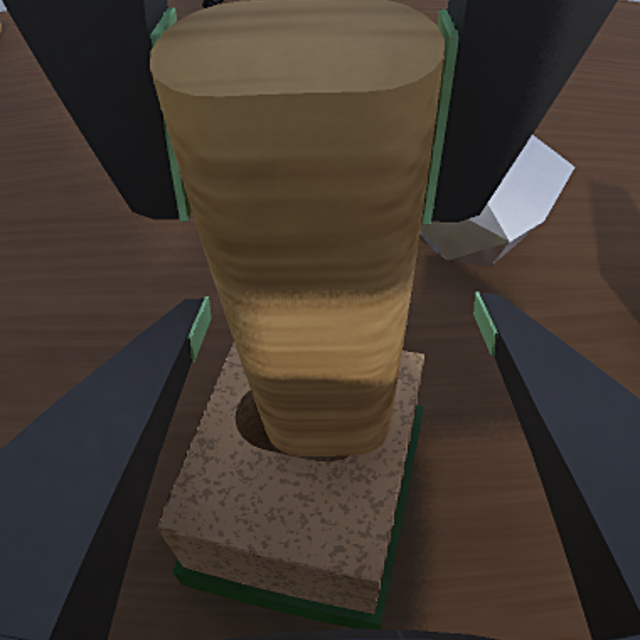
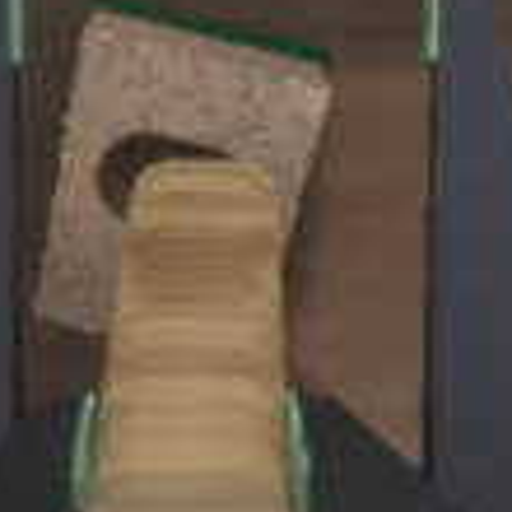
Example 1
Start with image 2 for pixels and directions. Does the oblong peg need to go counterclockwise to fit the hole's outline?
No
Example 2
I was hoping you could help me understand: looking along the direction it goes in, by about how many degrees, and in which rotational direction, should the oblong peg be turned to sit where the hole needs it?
14° clockwise
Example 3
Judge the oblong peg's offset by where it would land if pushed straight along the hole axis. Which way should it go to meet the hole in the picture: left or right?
Left
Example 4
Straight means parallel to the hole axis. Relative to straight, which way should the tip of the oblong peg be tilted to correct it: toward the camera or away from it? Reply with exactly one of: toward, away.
away
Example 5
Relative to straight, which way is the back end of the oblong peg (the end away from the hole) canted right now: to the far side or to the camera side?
Far side
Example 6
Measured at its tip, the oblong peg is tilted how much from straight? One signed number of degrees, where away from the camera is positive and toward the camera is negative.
-11°
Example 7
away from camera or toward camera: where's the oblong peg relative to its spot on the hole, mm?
away from camera, 1.0 mm
